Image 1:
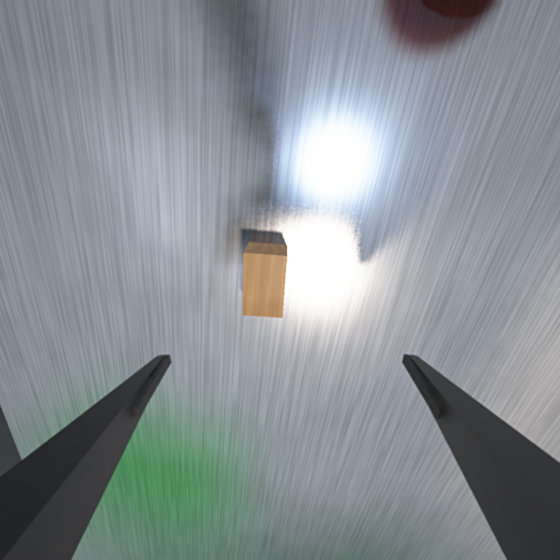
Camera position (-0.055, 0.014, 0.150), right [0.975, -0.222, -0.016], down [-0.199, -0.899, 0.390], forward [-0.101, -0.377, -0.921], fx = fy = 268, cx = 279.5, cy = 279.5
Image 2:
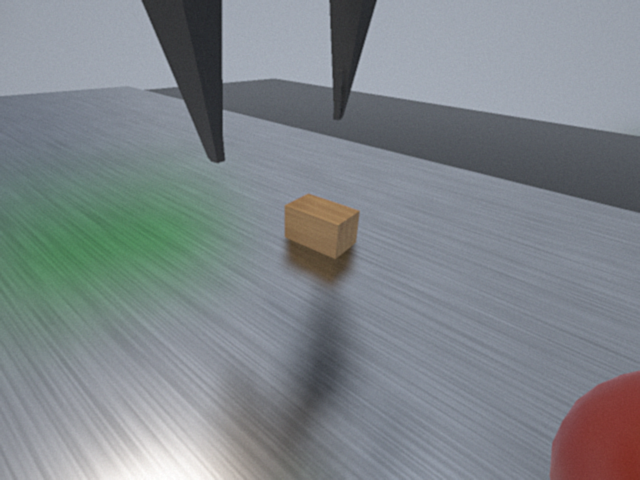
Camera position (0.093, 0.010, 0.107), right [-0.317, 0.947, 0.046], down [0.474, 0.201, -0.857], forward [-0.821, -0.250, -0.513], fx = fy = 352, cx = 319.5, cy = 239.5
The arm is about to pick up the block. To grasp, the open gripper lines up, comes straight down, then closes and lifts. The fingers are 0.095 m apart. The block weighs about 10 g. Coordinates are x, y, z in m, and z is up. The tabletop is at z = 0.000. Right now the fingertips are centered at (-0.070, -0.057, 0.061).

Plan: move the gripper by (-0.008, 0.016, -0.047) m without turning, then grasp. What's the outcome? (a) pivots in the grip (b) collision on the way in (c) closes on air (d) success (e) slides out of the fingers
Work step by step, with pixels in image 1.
Open fingertips: (180, 280) and (352, 279)
Their height above the table: 0.013 m
Way in: clear.
The fingers overlap it by 0.008 m from their tips.
Width at the pads: 0.022 m
Once gripped, the pads press on it about 5° from head-on.
Weight: about 10 g
Center of mass: (265, 279), 0.001 m horizontally from the middle of where it's gripped
The pads can hold that.
Answer: d

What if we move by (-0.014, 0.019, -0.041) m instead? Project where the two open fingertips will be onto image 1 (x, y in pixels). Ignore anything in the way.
(163, 283) and (341, 282)

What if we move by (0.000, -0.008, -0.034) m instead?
(201, 329) and (377, 328)
